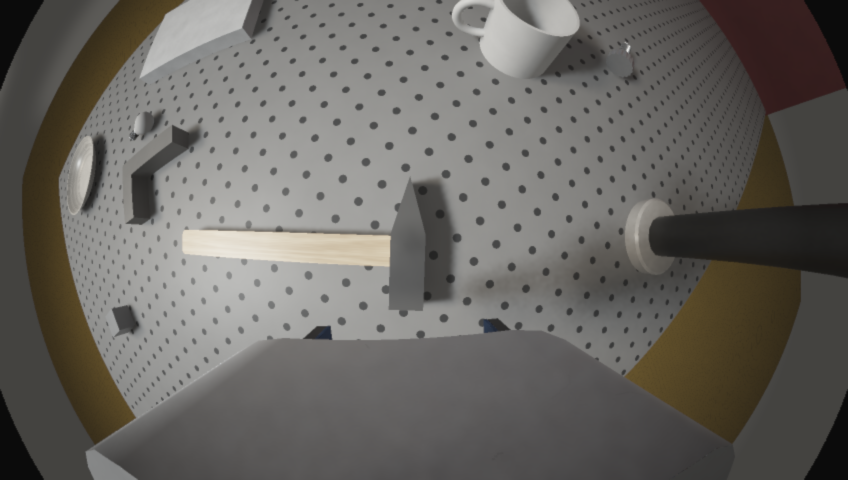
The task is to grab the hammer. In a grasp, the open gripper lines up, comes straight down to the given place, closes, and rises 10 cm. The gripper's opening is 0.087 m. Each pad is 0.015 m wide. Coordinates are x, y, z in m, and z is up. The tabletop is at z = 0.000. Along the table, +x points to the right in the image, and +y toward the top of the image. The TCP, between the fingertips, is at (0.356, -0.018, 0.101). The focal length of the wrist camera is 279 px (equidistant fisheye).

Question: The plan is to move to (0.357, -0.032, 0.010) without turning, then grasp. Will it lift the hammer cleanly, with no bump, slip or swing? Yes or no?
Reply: No

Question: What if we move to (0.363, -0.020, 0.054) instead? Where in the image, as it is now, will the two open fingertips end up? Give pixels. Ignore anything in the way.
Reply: (358, 319) and (476, 313)
